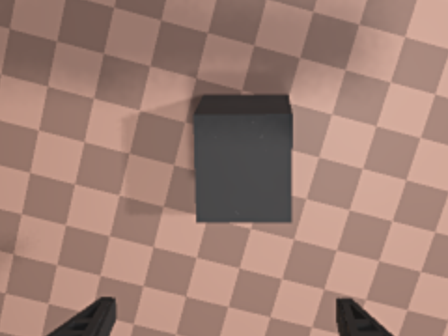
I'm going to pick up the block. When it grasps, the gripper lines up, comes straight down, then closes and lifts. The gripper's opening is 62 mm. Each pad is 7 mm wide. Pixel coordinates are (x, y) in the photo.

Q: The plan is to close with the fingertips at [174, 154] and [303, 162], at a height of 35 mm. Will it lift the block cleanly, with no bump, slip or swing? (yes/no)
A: yes
